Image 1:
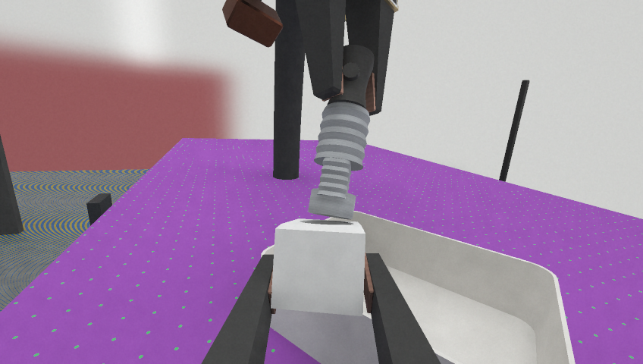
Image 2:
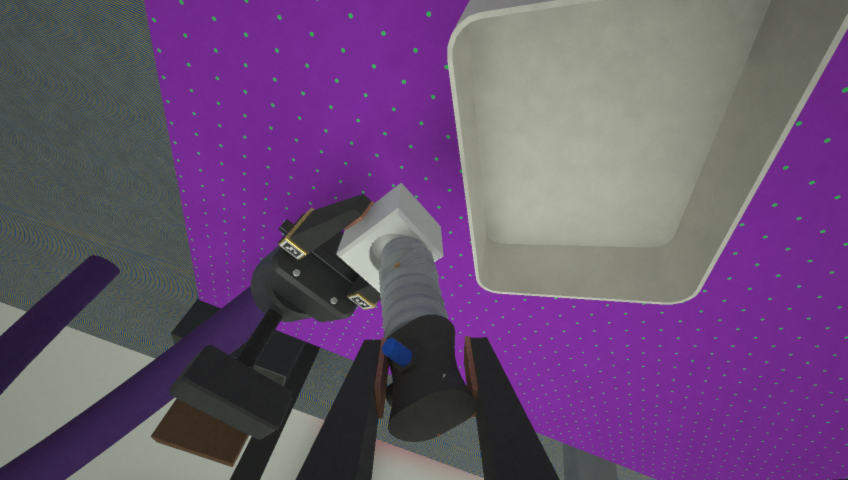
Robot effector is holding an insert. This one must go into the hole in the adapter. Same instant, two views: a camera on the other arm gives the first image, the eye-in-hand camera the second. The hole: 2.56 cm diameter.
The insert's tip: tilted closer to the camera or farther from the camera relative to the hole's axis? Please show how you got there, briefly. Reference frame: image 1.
If it were straight, the insert would be seen about 87° from end-on
It's seen about 92° from end-on
Its rear end leans 92 - 87 = 5° farther from the camera, so its tip points closer to the camera
Answer: closer
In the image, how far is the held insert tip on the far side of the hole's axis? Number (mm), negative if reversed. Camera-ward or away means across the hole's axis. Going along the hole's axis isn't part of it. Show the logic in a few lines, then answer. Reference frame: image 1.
Image 1: tip at (330, 216), hole at (326, 222)
Image 2: tip at (403, 254), hole at (394, 255)
Let g be the gap along the axis, d the offset away from image 1's camera, and s the offset to the right in image 1
s ≈ 1.5 mm
In image 1 it looks 3.3 mm out along the axis: 1.0 g + 0.07 d = 3.3
In image 2 it looks -1.2 mm out along the axis: 0.57 g - 0.64 d + 0.52 s = -1.2
Solving: g = 2.9 mm, d = 5.7 mm
Answer: 5.7
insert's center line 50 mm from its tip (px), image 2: (416, 328)
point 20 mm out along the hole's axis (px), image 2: (391, 279)
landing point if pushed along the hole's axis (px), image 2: (403, 251)
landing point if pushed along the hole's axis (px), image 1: (329, 221)
